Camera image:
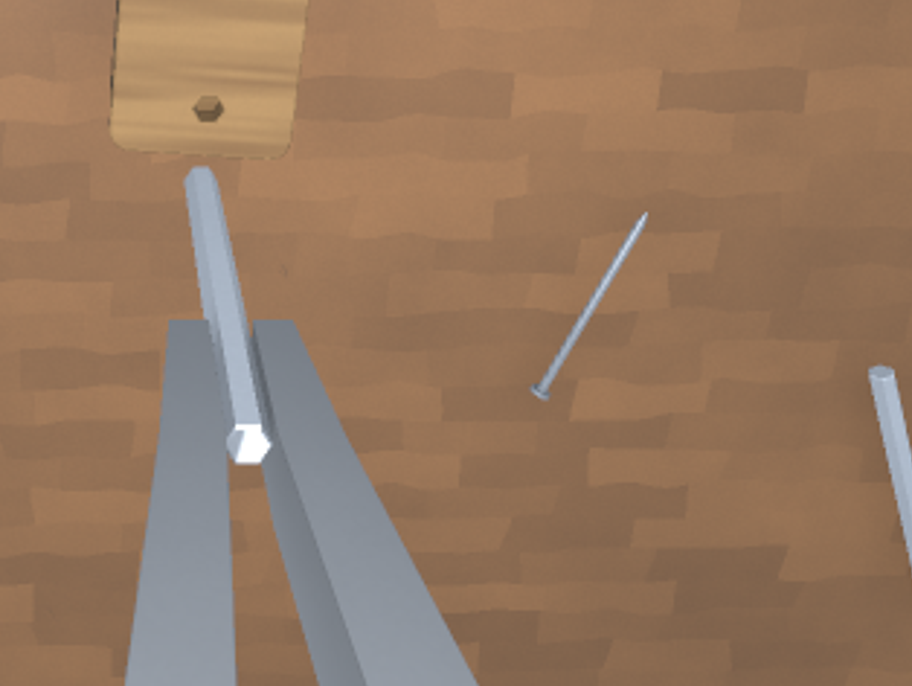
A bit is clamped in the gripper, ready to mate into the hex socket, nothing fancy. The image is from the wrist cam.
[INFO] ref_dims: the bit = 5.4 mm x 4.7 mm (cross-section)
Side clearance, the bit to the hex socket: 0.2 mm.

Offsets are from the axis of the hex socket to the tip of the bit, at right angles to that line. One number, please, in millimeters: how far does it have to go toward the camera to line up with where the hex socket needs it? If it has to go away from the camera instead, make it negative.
+1 mm
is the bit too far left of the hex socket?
yes
